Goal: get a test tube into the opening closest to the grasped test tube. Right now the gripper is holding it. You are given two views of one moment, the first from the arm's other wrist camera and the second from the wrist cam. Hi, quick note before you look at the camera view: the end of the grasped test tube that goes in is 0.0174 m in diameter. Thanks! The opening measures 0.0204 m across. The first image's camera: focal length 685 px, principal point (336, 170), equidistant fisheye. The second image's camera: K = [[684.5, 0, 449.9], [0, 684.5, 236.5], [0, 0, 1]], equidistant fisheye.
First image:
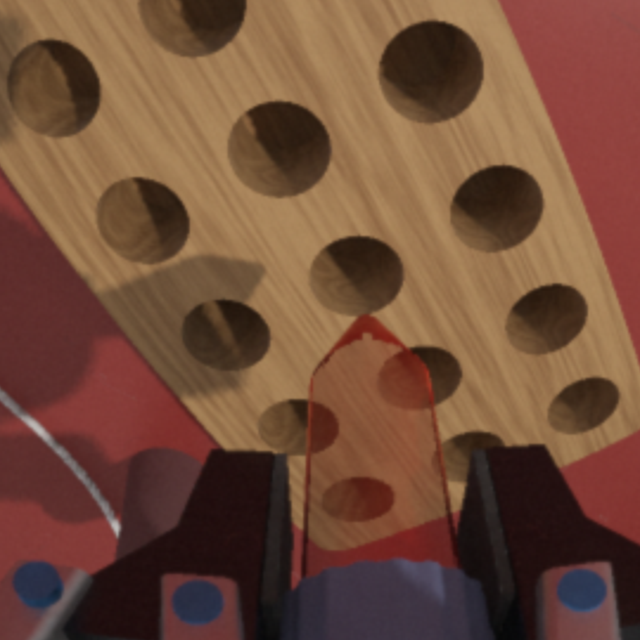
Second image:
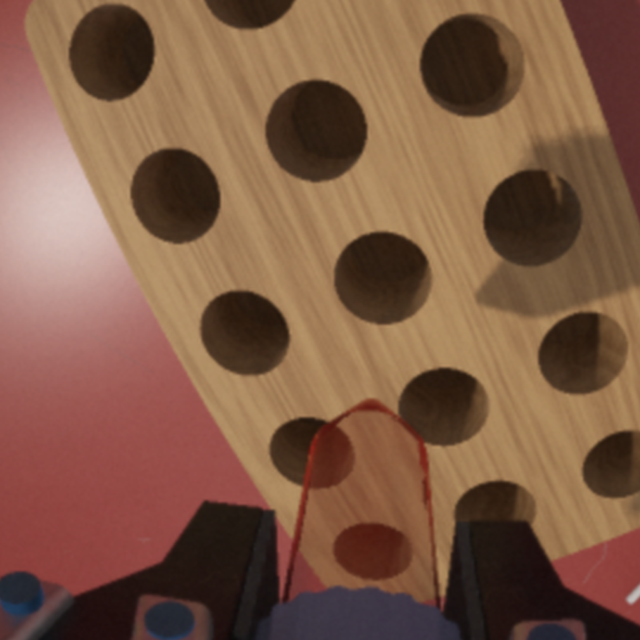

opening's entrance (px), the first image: (356, 277)
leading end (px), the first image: (366, 325)
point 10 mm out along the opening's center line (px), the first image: (359, 303)
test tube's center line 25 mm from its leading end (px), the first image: (372, 433)
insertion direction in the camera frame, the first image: [-0.03, -0.38, 0.92]
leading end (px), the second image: (371, 409)
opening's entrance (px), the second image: (382, 279)
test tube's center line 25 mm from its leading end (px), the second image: (366, 499)
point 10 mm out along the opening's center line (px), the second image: (380, 296)
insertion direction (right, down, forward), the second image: [-0.04, -0.27, 0.96]
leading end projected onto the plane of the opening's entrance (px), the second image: (381, 329)
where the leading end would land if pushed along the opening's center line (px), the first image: (354, 230)

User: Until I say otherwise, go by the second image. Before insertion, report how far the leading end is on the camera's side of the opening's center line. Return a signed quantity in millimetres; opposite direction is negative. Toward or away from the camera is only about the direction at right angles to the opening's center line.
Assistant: -11.3

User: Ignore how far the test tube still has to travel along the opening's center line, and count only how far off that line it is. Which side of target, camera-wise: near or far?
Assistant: Far.

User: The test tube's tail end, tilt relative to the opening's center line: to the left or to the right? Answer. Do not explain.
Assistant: right

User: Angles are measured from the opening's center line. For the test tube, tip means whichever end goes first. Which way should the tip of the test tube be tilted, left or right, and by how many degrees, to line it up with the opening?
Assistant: Right, 2 degrees
